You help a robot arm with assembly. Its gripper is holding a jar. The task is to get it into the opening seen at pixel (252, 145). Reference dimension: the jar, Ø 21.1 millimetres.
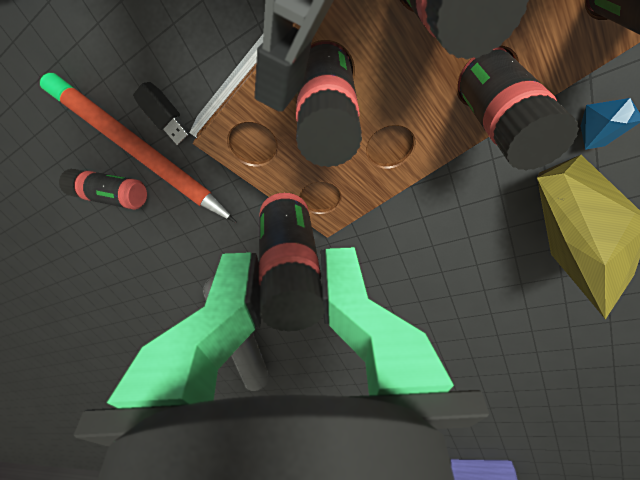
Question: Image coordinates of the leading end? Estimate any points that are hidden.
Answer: x=284, y=211
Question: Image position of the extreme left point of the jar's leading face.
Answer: x=264, y=208
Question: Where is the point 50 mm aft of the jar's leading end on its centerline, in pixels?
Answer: x=292, y=299
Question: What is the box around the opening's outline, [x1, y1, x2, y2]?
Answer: [228, 123, 276, 165]
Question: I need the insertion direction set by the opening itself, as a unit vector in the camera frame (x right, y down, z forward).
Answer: [-0.02, -0.76, 0.64]
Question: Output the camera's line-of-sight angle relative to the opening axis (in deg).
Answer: 34°
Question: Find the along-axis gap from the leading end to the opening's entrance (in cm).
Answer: 3.39 cm
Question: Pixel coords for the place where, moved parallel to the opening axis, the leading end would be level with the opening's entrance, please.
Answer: x=288, y=164
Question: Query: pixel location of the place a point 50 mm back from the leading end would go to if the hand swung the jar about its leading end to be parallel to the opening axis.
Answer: x=275, y=314
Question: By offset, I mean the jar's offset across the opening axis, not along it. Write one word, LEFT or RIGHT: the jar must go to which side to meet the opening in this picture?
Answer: LEFT
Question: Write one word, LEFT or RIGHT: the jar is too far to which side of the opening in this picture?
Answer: RIGHT
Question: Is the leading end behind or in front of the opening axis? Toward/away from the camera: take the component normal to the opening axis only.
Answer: Behind
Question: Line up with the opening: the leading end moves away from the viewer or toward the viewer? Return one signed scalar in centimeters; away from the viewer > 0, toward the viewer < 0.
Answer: -0.71
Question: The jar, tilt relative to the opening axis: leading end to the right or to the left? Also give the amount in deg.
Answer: Left, 5°
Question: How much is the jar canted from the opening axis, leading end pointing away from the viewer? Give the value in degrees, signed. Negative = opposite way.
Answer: 11
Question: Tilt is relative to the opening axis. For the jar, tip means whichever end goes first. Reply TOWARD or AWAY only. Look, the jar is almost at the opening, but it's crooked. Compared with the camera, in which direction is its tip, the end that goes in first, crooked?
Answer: AWAY
